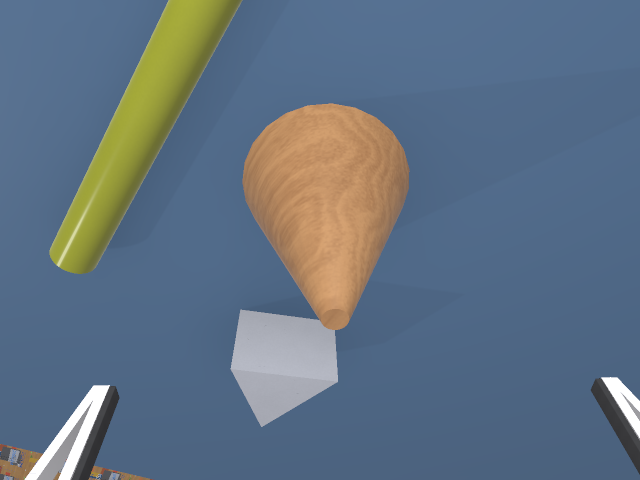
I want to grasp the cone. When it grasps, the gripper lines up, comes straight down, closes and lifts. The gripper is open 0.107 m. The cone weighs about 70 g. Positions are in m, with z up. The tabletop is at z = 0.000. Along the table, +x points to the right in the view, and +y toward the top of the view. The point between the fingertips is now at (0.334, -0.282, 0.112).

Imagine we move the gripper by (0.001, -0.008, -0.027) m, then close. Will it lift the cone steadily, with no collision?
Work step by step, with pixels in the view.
Open fingertips: (158, 332) and (541, 327)
Their height above the table: 0.085 m
Way in: clear.
Between the pads: nothing. They close 0.003 m short of it.
Answer: No
